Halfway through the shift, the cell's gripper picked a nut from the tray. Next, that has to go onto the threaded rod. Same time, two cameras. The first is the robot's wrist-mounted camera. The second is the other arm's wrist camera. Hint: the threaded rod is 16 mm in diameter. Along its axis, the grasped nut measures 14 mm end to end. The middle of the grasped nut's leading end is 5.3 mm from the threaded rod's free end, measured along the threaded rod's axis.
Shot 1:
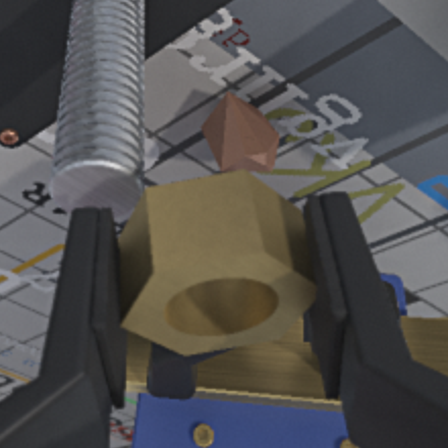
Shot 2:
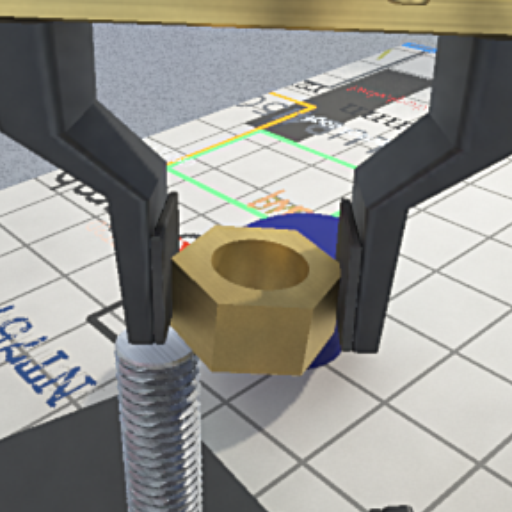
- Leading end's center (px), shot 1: (207, 224)
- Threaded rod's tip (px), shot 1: (96, 193)
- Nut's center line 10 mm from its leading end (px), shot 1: (217, 284)
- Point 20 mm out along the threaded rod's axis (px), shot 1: (88, 311)
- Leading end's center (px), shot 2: (252, 329)
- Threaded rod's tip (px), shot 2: (156, 340)
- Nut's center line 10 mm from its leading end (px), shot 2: (258, 281)
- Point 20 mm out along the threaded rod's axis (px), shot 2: (152, 244)
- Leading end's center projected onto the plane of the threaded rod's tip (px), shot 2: (251, 353)
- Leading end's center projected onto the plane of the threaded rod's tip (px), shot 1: (204, 197)
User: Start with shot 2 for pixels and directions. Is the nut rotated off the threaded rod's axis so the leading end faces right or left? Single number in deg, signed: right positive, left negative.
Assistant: -4
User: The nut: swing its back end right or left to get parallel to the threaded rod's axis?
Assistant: Left
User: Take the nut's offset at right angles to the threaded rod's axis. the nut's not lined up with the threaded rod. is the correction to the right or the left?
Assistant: to the left
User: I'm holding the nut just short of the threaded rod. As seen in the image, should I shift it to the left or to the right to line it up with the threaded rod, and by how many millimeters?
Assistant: To the left, 17.2 mm
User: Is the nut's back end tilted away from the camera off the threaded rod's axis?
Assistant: No
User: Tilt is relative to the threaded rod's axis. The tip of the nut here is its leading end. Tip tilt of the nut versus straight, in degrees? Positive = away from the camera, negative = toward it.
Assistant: +2°
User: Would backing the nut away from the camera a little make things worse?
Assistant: No
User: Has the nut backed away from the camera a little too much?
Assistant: No
